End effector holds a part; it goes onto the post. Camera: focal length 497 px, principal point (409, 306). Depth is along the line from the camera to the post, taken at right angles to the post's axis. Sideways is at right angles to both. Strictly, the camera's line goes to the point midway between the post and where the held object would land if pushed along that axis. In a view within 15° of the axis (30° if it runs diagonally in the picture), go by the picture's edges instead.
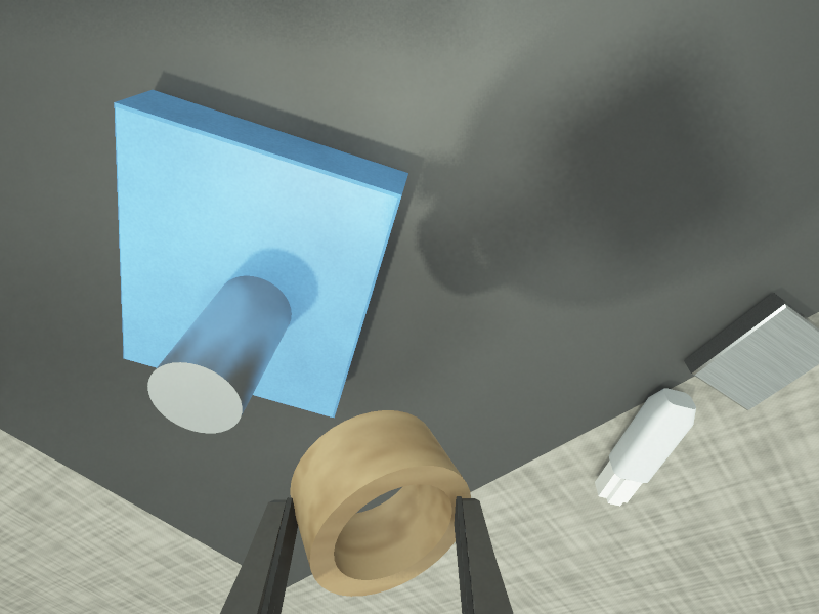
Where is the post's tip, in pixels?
(195, 399)
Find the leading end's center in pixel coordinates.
(366, 471)
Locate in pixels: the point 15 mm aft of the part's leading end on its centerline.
(393, 530)
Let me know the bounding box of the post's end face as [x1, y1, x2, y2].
[148, 362, 242, 433]
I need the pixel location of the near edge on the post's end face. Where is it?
(203, 367)
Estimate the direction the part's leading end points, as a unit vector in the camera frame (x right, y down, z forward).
[-0.40, -0.44, 0.80]
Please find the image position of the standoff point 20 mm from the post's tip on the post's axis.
(148, 470)
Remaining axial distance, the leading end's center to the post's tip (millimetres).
13 mm
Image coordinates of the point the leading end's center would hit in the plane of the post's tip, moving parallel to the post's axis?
(375, 424)
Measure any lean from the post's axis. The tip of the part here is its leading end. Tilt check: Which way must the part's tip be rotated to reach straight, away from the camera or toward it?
The tip must be rotated 17° toward the camera.
